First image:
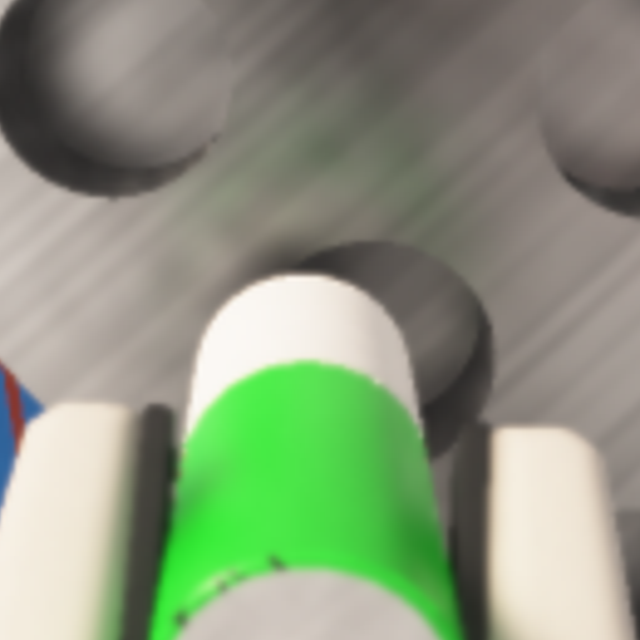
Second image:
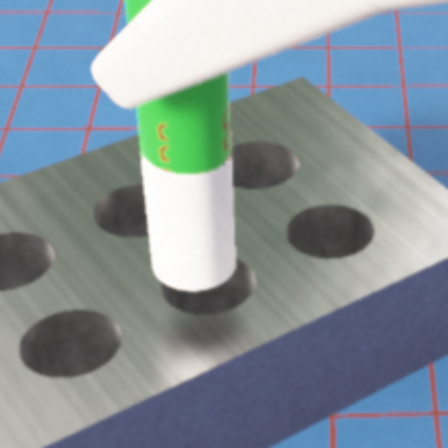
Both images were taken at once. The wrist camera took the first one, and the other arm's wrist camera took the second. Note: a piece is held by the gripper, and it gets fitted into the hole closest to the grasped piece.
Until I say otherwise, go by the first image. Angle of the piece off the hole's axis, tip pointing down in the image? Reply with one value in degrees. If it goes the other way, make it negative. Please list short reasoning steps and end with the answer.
Tip at [303, 373]
30 mm back along its center line: [305, 565]
If it were straight, that would be at [290, 516]
The difference has a component of 49.9 px down in the image
At about 24.58 px/mm, that's 49.9 / 24.58 = 2.0 mm
Its back end leans asin(2.0 / 30) = 4° that way, so its tip points up in the image
Final answer: -4
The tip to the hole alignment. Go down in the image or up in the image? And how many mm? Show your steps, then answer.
Tip at [303, 373], hole at [371, 359]
Gap along the axis ≈ 5.8 mm
Pushed straight in, it lands at [305, 353]
Its miss has a component of 6.5 px up in the image
Scale that way ≈ 18.34 px/mm
Offset = 6.5 / 18.34 = 0.4 mm
Final answer: down, 0.4 mm
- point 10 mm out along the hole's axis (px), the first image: [374, 396]
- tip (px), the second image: [194, 266]
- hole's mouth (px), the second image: [208, 283]
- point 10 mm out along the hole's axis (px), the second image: [199, 224]
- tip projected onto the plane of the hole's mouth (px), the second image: [200, 299]
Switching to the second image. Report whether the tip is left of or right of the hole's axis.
left
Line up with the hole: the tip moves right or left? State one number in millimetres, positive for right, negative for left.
1.4
